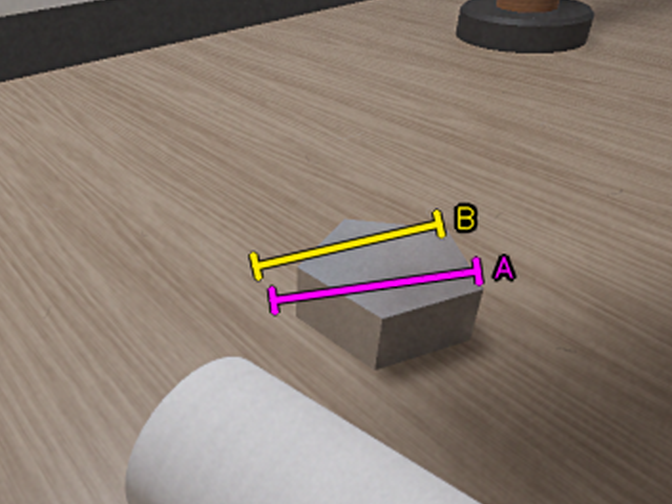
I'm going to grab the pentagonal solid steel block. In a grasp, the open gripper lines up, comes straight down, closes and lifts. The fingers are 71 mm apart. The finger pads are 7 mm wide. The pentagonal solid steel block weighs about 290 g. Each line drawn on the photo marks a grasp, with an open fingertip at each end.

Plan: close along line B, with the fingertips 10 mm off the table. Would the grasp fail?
Yes
